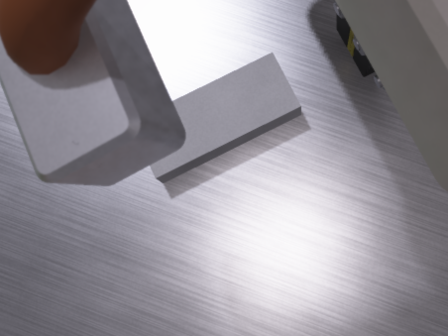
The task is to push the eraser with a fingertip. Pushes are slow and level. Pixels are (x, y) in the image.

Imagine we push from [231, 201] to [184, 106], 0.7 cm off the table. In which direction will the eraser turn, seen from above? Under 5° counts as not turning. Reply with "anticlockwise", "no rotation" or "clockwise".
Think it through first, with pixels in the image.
In the image, it goes mostly up.
The center of mass is at [217, 118].
The push's line passes left of the center of mass.
Pushing up, left of the center of mass, turns it clockwise.
Answer: clockwise
